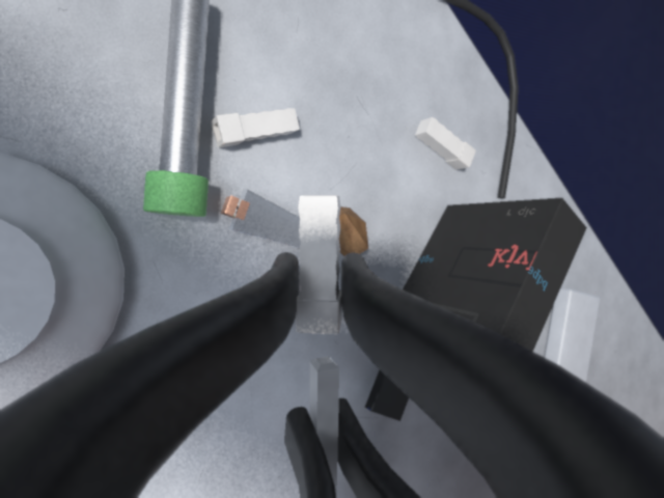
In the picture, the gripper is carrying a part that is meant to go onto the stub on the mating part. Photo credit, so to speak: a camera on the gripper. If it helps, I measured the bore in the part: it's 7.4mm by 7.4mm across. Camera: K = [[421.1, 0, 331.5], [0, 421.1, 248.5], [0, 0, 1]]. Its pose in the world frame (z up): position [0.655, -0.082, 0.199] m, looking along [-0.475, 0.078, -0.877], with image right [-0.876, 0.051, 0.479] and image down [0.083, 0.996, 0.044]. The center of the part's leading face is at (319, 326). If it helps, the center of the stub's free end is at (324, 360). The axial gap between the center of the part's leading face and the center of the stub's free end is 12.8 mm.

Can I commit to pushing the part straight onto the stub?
Not yet. Roll the part 27.8° anticlockwise, as seen from its tail end. Shift the part 1.5 mm to the right and 3.9 mm further from the camera. Then guide it straight on.

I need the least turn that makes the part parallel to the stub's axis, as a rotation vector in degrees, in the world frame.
[-2, 0, 1]

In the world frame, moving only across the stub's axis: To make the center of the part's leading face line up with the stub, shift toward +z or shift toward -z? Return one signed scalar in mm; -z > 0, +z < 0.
+2.8

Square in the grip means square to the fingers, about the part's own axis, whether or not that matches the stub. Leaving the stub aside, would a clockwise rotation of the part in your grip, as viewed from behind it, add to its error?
Yes

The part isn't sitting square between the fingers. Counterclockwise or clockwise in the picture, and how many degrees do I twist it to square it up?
Counterclockwise, 7.4°

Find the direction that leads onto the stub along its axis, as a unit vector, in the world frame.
[0.00, 0.99, -0.14]

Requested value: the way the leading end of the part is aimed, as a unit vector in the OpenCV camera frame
[-0.01, 0.99, 0.17]

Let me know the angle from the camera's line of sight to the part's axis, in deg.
69.9°

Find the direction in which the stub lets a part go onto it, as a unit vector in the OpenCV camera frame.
[-0.02, 0.98, 0.20]

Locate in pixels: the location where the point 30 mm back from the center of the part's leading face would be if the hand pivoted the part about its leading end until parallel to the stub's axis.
(320, 225)
